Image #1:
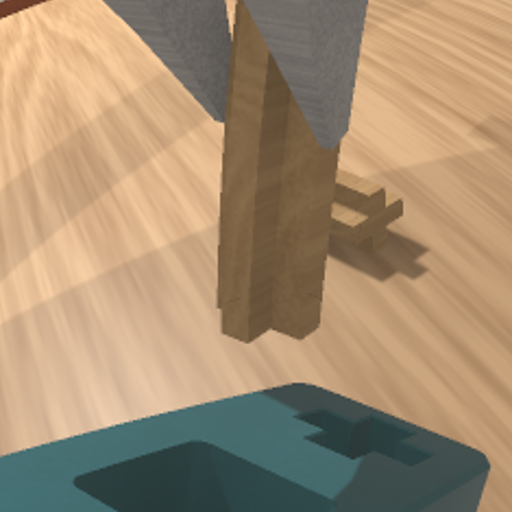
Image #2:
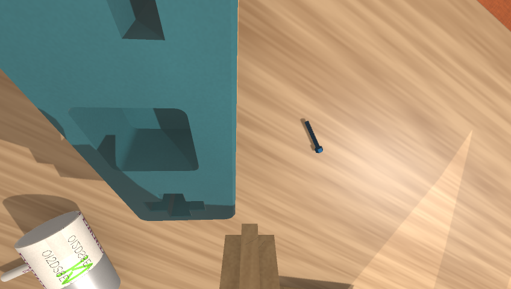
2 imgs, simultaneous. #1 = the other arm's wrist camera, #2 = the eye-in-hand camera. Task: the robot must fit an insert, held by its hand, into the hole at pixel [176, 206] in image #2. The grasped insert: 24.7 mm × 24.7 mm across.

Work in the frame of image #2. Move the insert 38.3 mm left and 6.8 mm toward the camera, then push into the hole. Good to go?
No. Tilt the insert's back end 5 deg right and 19 deg away from the camera, pivoting on its tip. Twist it 3 deg clockwise, as seen from its back end. Then make that move, and push it straight in.
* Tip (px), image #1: [267, 317]
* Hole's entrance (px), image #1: [363, 434]
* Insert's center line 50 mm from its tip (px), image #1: [283, 110]
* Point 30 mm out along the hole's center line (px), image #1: [399, 295]
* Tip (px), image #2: [249, 239]
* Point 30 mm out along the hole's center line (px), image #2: [163, 275]
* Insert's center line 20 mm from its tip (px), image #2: [249, 280]
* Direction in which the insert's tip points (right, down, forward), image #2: [0.00, -0.51, 0.86]
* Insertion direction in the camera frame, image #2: [-0.04, -0.77, 0.63]
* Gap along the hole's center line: 14.2 mm
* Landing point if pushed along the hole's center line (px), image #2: [248, 212]
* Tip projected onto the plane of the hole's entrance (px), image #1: [255, 374]
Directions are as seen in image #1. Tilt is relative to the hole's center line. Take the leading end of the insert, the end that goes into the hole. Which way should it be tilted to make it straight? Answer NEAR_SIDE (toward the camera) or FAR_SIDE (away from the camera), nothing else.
NEAR_SIDE
